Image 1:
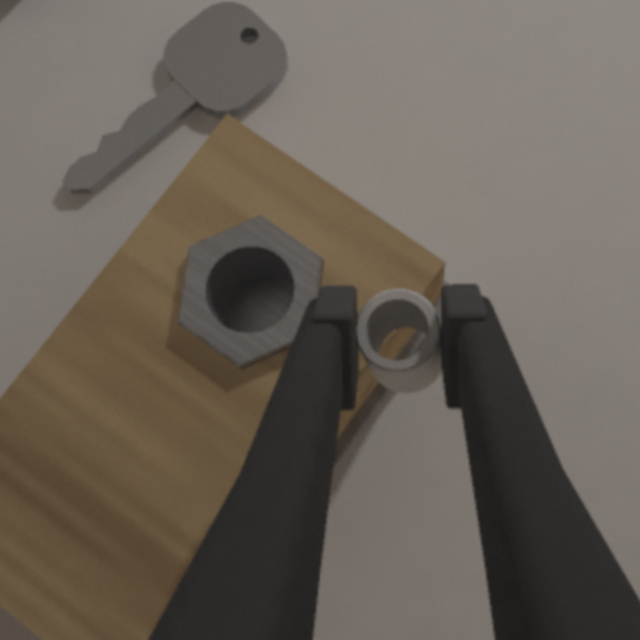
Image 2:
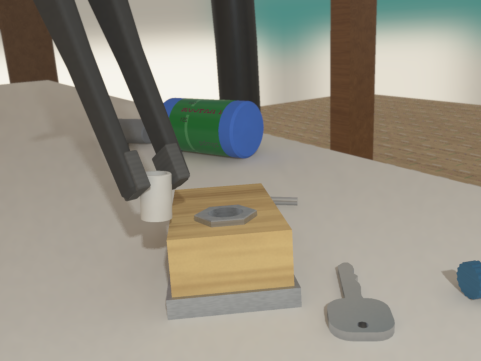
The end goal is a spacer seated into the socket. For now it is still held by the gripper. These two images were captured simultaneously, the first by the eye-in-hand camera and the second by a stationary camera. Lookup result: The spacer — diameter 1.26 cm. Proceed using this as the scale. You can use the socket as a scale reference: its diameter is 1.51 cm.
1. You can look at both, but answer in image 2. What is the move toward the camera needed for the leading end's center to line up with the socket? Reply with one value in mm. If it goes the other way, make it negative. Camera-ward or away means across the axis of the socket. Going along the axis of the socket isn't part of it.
-5.3
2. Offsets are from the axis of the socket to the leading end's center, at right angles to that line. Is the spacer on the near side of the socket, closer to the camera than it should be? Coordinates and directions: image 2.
Yes
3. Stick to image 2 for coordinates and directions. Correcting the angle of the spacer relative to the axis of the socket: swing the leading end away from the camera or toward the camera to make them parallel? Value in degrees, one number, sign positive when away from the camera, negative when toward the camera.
0
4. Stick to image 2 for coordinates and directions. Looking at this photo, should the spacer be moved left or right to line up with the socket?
It should be moved right.
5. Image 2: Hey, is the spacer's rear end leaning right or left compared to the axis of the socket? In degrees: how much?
Right, 4°
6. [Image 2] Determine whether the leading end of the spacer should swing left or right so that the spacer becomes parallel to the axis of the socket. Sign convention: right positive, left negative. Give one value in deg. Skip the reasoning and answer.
4
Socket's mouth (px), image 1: x=250, y=289
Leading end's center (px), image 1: x=406, y=355
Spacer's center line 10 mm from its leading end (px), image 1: x=401, y=341
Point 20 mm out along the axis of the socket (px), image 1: x=227, y=257
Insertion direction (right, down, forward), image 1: [0.03, 0.23, 0.97]
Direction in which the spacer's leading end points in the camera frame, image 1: [0.08, 0.26, 0.96]
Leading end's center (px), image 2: x=156, y=217
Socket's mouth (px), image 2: x=225, y=212
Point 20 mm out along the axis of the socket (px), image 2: x=222, y=165
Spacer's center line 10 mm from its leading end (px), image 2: x=156, y=193
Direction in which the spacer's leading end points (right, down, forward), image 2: [-0.01, 0.98, 0.19]
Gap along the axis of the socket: 1.6 mm
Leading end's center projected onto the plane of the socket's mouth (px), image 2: x=156, y=221
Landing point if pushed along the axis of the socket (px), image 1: x=407, y=356
